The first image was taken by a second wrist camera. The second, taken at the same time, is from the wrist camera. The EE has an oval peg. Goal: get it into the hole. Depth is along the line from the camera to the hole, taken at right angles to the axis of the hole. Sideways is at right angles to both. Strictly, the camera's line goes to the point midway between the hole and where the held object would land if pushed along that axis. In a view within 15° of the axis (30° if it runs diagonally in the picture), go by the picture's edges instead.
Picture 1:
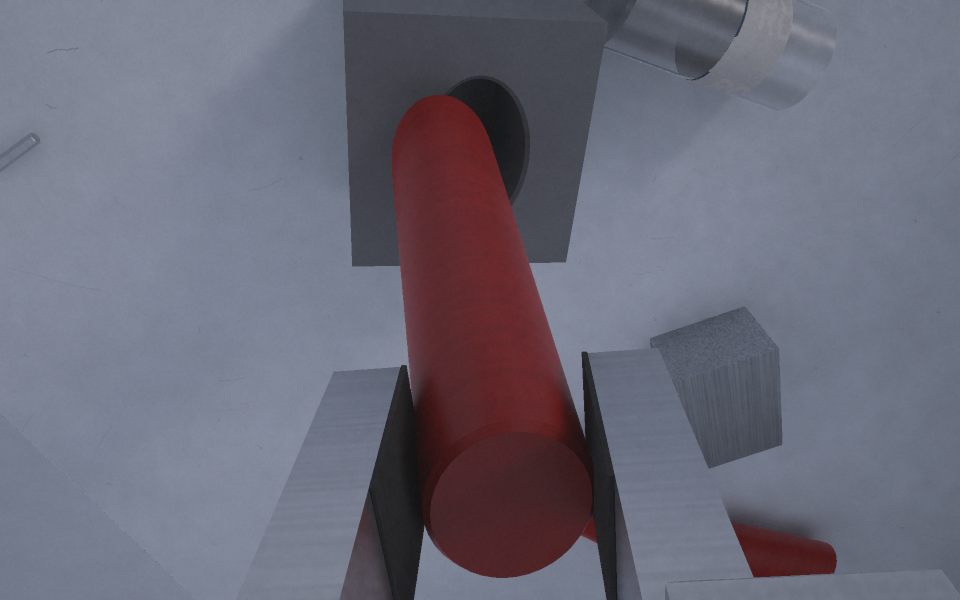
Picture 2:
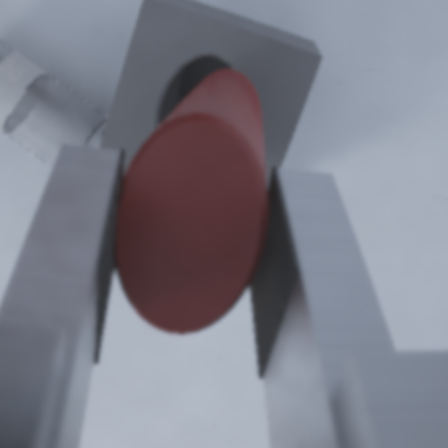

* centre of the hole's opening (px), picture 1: (475, 158)
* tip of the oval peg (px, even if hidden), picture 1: (443, 168)
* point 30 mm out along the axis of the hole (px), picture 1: (498, 218)
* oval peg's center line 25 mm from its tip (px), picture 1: (455, 230)
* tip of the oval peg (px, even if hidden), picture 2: (221, 129)
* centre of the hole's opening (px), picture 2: (197, 115)
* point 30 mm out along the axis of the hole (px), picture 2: (182, 141)
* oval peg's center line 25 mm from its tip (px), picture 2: (216, 146)
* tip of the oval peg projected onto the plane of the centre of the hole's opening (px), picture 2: (223, 124)
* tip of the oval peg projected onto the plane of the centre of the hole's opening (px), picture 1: (440, 157)
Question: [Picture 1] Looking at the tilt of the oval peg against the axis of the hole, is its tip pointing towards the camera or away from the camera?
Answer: towards
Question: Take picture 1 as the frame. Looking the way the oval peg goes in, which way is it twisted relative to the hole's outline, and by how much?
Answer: Counterclockwise, 9.7°
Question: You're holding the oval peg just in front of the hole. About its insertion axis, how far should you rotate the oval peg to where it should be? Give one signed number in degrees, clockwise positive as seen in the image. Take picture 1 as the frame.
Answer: +9.7°
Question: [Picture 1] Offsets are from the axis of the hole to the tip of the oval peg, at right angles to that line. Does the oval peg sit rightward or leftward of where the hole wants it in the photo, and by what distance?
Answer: Leftward, 8.0 mm
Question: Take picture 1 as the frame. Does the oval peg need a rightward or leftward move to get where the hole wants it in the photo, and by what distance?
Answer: Rightward, 8.0 mm
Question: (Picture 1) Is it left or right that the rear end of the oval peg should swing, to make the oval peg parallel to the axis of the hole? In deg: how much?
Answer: 2.3° right
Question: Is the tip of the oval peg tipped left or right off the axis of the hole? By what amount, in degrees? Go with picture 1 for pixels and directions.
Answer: 2.3° right
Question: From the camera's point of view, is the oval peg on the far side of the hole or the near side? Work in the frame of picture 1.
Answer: The near side
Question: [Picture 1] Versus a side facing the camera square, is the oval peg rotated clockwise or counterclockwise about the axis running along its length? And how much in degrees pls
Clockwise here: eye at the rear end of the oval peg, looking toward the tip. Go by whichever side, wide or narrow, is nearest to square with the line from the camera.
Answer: 3.5° clockwise
